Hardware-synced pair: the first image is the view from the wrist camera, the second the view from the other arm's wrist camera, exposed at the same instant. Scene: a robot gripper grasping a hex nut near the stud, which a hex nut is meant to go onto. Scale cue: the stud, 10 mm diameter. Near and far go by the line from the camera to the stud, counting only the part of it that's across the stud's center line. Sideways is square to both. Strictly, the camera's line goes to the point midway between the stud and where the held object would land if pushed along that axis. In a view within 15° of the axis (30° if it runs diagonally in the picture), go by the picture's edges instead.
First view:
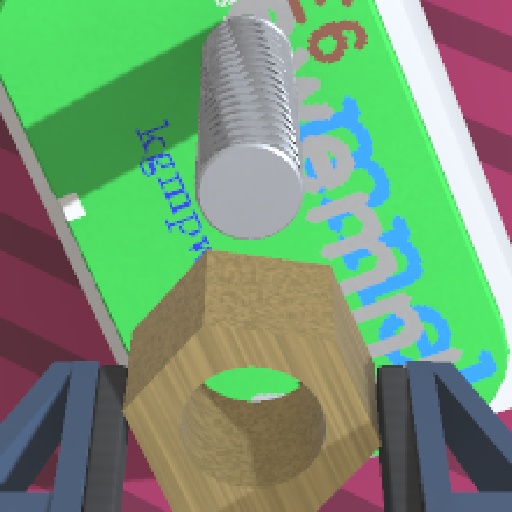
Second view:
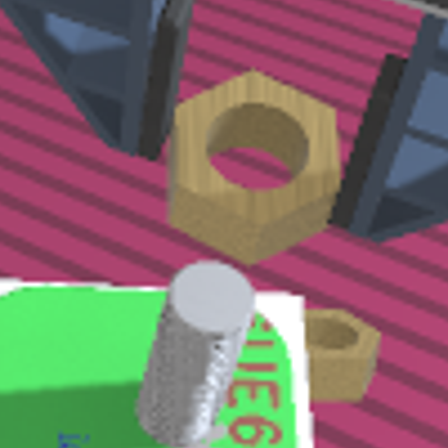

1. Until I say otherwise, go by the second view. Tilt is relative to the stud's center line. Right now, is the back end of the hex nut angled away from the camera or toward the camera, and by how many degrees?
Toward the camera, 4.0 degrees

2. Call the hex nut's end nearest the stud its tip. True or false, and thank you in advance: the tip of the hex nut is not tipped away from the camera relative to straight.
False
